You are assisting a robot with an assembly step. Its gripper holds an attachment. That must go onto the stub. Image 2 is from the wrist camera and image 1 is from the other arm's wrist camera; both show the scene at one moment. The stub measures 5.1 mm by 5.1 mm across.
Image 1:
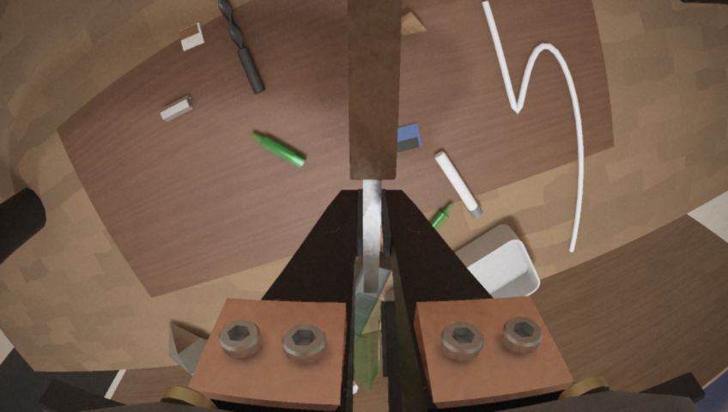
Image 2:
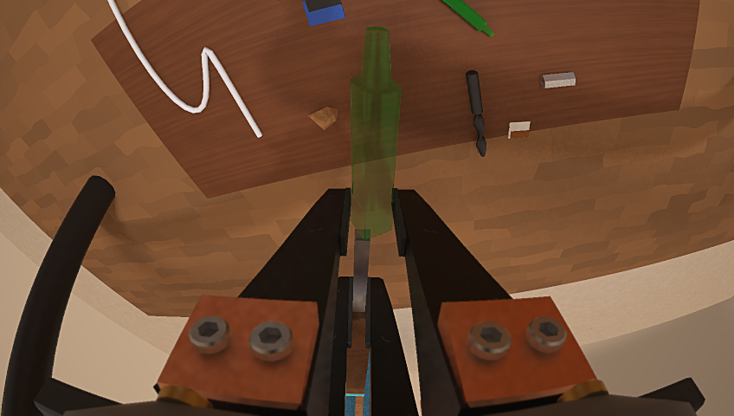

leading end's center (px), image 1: (363, 303)
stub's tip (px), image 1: (370, 289)
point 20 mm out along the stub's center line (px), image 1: (370, 324)
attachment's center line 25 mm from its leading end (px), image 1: (365, 345)
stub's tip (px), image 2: (362, 233)
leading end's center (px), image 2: (370, 224)
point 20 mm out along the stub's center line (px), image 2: (364, 185)
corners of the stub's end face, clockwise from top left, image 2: (356, 229), (368, 229), (368, 238), (356, 238)
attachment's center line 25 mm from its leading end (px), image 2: (373, 158)
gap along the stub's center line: 5.8 mm
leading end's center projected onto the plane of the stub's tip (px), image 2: (370, 237)
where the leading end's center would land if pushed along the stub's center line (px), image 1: (363, 292)
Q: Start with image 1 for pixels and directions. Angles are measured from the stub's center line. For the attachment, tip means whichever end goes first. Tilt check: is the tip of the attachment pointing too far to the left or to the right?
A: left
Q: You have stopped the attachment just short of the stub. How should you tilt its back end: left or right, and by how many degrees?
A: Left, 2°
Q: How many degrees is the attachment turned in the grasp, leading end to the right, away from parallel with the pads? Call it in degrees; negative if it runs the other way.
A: 0
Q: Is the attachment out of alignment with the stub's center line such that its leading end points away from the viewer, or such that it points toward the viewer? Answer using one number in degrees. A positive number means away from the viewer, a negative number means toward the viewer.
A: 1
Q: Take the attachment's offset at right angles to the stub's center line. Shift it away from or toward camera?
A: Away
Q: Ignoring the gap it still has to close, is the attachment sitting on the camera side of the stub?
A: Yes
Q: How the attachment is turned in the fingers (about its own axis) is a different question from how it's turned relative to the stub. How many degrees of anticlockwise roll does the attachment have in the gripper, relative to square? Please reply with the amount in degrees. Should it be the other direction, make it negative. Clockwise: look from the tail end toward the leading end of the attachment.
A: 28
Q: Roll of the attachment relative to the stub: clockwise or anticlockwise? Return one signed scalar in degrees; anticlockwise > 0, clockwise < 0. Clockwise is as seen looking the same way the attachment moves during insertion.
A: 28
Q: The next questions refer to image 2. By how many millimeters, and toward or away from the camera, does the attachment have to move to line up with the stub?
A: 1.6 mm away from the camera.
